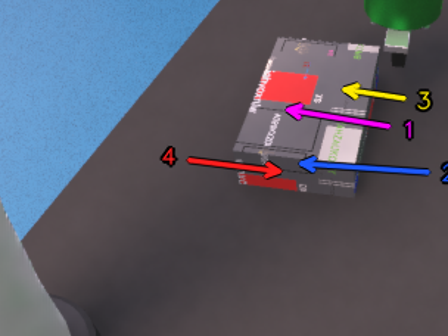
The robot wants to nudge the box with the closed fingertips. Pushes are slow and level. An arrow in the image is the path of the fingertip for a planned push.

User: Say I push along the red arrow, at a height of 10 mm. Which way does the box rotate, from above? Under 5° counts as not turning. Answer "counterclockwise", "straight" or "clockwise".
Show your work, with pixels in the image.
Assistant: The push goes from (189, 160) to (278, 171).
In the image, it goes mostly right.
The center of mass is at (313, 111). Projected to the push's height, it's at (313, 118).
The push's line passes below the center of mass.
Pushing right, below the center of mass, turns it counterclockwise.
Answer: counterclockwise
